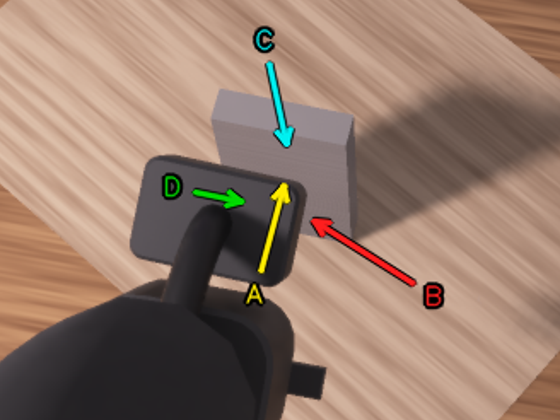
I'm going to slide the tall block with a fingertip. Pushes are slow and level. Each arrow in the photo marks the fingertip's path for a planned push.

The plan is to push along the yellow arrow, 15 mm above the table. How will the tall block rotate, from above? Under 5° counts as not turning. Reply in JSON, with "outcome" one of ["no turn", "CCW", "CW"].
{"outcome": "CW"}
